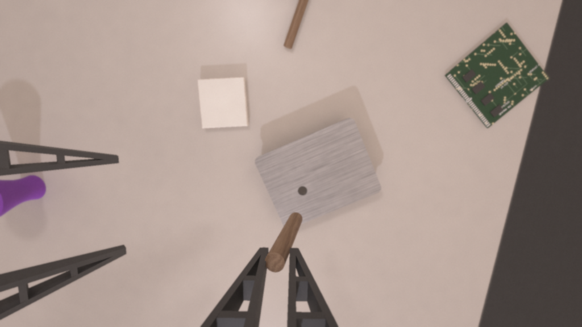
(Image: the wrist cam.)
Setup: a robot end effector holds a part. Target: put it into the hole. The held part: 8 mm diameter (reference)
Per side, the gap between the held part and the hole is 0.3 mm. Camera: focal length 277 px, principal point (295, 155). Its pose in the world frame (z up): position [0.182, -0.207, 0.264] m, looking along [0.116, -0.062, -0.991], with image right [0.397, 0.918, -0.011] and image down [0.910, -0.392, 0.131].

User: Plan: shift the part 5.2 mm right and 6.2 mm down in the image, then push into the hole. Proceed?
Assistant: Not yet. Swing the part's back end 7.7° right and 3.1° down in the image, pivoting on its tip. Then make that move, and guide it straight in.
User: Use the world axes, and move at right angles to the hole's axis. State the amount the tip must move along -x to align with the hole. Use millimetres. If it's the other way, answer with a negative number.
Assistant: -7.7
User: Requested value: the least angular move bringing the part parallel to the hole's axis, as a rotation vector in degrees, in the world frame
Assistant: [-6, 6, 0]
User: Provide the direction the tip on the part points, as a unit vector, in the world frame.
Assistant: [0.10, 0.10, -0.99]
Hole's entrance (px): (302, 190)
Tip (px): (295, 218)
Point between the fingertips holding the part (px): (279, 252)
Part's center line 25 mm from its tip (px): (288, 233)
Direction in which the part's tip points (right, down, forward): [0.15, -0.08, 0.99]
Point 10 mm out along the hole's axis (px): (302, 193)
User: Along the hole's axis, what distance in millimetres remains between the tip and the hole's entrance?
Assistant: Can't tell exactly when looking along the axis: about 86 to 112 mm. A look from the side would settle it.
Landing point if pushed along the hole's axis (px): (296, 184)
